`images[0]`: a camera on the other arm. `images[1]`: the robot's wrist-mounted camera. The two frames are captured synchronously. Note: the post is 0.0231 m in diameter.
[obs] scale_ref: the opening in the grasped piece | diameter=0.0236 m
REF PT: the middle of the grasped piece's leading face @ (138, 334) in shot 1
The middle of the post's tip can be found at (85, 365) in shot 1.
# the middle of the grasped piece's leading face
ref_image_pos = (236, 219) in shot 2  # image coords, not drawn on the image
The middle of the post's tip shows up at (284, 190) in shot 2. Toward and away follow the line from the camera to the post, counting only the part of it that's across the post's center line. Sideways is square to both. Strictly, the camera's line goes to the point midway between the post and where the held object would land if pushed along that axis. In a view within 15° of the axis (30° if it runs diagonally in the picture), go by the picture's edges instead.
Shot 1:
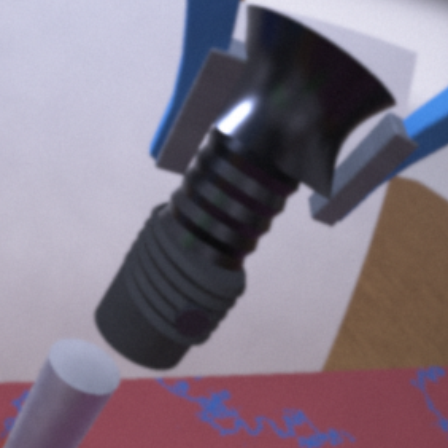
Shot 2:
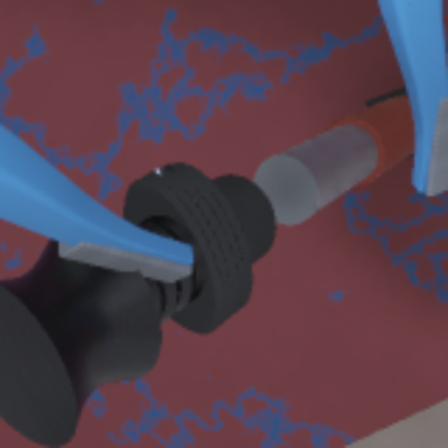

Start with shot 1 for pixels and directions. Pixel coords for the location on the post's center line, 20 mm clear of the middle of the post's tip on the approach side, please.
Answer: (113, 314)
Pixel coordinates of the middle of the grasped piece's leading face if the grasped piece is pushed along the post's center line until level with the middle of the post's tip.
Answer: (114, 372)
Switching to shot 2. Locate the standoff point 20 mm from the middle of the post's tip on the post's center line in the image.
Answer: (252, 209)
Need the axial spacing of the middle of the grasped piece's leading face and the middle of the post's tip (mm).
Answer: 16 mm
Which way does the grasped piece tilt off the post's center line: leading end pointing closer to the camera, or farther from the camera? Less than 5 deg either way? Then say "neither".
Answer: neither
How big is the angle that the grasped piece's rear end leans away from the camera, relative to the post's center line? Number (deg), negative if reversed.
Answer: 1.7
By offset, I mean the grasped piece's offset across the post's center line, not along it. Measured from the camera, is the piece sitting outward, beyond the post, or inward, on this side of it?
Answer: Outward
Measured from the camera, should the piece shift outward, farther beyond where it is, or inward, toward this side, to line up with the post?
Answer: Inward
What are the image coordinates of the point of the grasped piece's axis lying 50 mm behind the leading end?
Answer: (128, 286)
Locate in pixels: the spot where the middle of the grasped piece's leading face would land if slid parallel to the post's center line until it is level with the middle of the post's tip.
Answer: (262, 203)
